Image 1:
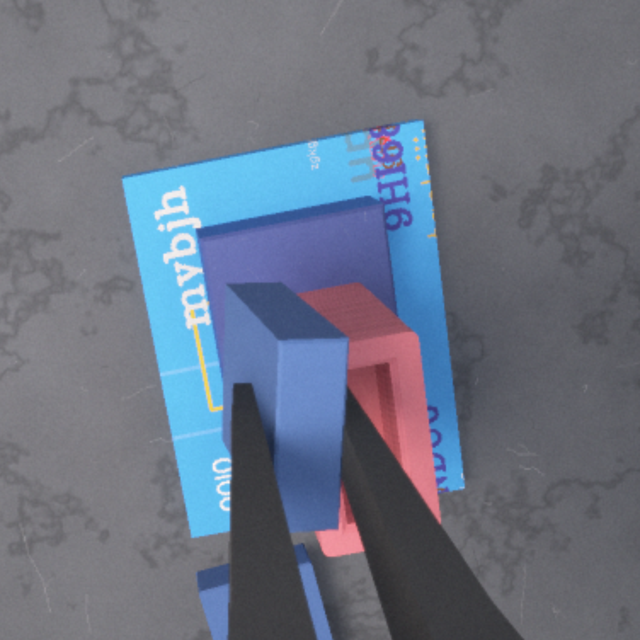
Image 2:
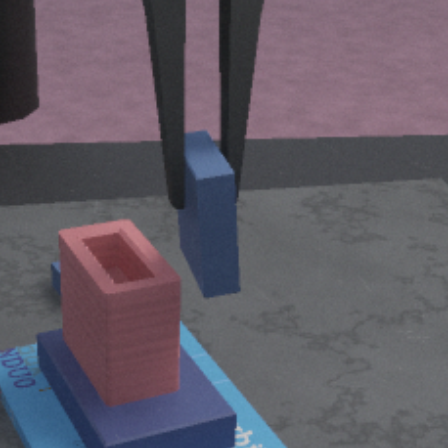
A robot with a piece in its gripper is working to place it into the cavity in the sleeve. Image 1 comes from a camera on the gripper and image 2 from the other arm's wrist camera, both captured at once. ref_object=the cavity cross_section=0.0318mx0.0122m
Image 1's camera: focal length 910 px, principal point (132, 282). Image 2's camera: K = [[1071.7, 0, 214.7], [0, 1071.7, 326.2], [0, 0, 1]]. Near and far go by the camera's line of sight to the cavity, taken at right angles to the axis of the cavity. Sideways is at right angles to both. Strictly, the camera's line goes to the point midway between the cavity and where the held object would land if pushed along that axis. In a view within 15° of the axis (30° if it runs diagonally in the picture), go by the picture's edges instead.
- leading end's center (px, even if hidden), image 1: (250, 361)
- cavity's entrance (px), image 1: (369, 447)
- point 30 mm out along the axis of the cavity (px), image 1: (419, 525)
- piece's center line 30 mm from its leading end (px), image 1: (297, 421)
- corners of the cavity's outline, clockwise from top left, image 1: (326, 376), (390, 364), (410, 516), (348, 527)
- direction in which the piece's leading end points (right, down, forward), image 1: [-0.11, -0.22, 0.97]
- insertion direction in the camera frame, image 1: [-0.02, -0.24, 0.97]
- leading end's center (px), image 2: (209, 270)
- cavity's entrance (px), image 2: (117, 254)
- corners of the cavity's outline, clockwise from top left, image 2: (80, 235), (118, 229), (157, 274), (117, 282)
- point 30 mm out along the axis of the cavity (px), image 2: (116, 159)
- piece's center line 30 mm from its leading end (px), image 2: (203, 175)
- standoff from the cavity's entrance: 2 mm
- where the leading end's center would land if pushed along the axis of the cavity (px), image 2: (209, 276)
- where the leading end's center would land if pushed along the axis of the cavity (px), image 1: (249, 358)
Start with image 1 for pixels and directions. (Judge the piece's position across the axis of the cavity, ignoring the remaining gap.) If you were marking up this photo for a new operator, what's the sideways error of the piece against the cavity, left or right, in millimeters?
Left, 11 mm
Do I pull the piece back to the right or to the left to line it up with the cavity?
right
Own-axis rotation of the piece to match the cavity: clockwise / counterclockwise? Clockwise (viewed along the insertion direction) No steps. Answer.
counterclockwise
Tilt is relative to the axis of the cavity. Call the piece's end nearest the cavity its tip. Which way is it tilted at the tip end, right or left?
left
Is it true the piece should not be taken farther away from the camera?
No
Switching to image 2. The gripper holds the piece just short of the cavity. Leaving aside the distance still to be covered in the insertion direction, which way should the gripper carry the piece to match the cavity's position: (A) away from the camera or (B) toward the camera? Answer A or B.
A
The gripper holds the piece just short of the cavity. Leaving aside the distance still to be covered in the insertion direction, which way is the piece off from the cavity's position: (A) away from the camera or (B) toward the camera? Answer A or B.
B
